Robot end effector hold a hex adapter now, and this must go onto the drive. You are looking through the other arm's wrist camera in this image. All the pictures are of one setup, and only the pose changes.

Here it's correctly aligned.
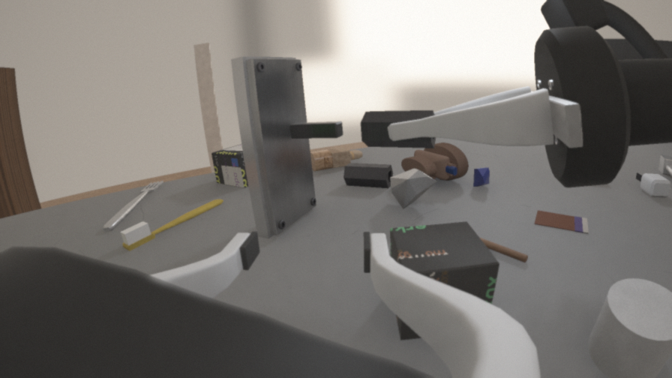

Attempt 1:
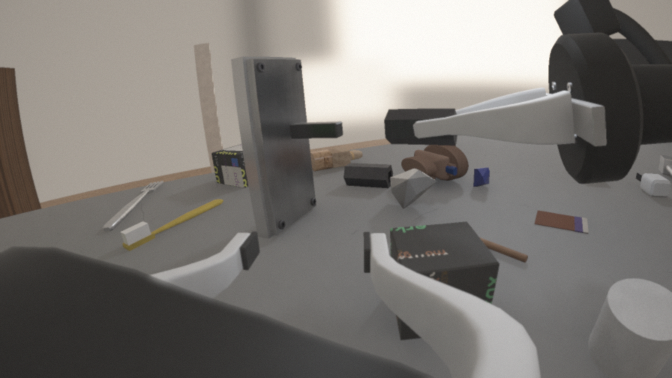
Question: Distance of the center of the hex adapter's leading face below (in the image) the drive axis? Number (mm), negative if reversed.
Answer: -1
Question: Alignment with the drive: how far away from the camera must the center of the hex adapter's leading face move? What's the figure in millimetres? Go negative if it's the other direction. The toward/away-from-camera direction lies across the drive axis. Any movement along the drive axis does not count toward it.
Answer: -8
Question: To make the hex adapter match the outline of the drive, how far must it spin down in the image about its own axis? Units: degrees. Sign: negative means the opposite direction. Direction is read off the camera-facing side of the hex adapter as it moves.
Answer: 0
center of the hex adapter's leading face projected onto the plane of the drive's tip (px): (345, 127)

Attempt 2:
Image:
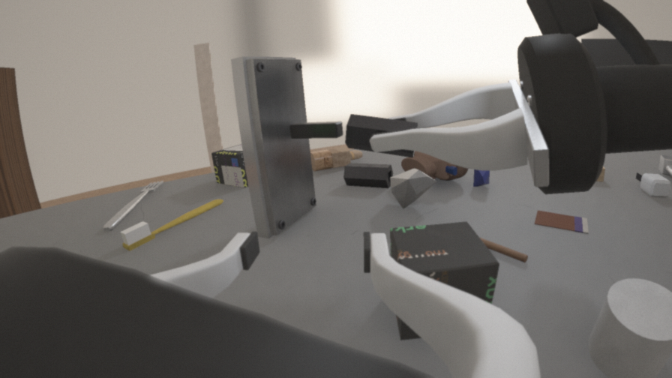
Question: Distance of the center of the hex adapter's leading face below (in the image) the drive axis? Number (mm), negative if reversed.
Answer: 1
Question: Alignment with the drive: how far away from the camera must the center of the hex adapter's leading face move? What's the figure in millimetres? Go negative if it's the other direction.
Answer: 1
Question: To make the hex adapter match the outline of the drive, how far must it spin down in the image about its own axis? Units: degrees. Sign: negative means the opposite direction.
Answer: -2
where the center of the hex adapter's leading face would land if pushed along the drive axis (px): (339, 131)

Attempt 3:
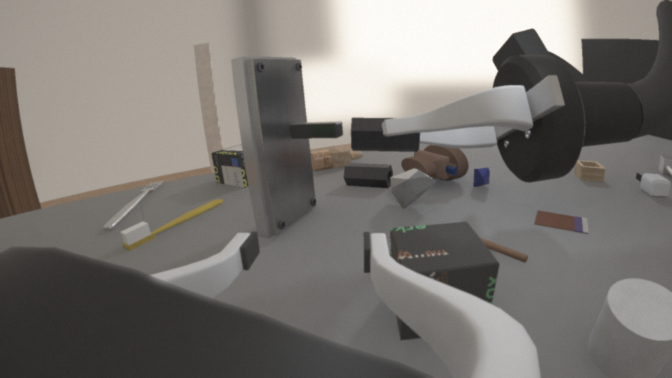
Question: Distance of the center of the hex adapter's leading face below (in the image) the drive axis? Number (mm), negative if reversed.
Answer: 3
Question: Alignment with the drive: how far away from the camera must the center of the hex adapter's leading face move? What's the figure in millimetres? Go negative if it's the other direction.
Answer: 0
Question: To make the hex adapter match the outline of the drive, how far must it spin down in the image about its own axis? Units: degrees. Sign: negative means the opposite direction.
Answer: -9
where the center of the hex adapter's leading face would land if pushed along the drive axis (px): (340, 134)

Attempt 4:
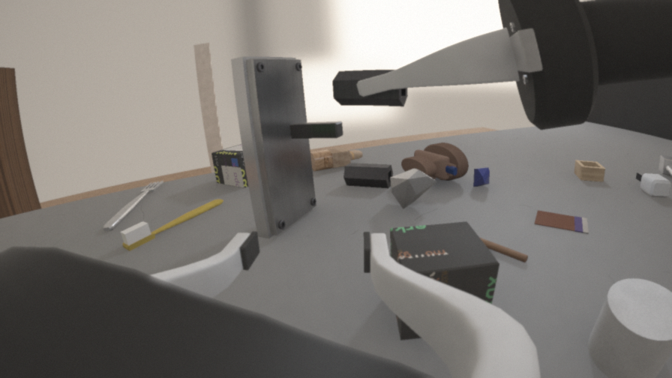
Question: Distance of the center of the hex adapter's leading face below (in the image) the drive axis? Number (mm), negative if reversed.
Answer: -26
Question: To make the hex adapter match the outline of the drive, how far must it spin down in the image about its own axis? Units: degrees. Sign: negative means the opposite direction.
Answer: -3
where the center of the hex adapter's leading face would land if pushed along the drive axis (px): (338, 88)

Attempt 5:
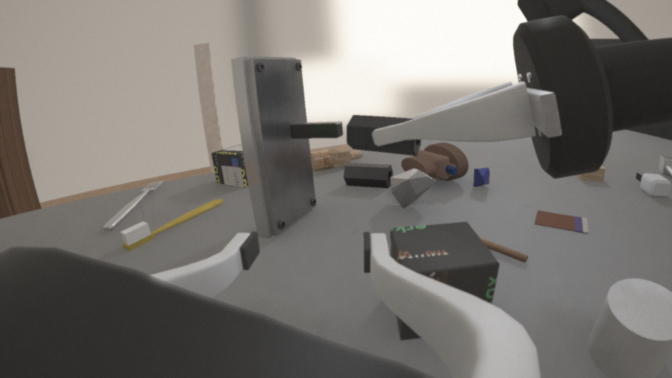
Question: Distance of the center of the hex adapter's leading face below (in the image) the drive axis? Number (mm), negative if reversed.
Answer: 2
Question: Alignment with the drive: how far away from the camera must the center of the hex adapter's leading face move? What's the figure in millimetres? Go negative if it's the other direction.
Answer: 0
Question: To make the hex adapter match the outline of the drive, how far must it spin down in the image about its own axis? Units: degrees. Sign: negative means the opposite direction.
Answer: 0
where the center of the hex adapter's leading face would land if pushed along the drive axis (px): (340, 132)

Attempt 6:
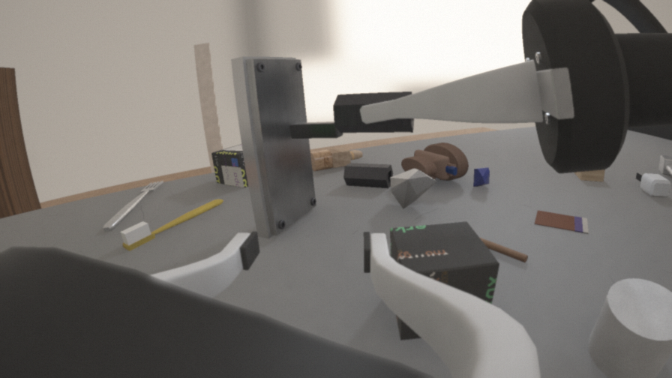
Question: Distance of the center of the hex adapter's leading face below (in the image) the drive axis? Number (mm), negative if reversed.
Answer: -9
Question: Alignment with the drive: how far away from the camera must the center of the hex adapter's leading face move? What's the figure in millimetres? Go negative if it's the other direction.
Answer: 20
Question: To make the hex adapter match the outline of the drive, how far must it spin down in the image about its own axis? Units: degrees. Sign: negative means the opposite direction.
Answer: 0
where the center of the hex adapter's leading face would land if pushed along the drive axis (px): (324, 114)

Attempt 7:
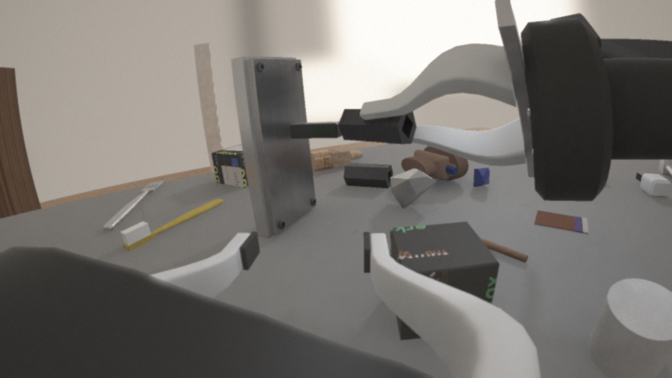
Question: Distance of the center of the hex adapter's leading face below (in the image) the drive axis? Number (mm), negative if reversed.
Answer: -3
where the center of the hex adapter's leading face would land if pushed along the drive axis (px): (340, 124)
